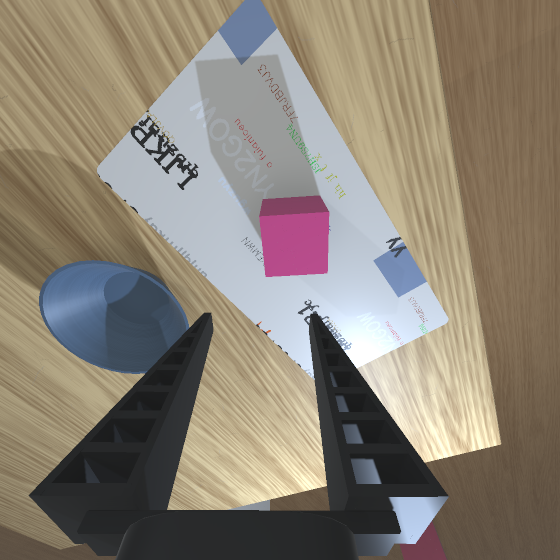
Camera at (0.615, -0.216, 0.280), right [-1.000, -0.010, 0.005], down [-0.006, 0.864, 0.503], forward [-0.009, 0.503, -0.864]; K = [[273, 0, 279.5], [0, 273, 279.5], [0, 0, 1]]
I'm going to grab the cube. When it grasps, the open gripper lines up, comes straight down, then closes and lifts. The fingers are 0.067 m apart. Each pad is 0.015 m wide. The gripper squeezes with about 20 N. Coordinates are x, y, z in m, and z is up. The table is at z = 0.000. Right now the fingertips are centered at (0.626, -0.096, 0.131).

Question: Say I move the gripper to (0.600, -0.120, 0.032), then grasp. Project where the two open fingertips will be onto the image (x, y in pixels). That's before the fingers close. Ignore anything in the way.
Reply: (258, 235) and (328, 237)

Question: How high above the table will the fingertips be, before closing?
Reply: 0.032 m

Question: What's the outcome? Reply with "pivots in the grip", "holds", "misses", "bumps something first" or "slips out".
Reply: holds
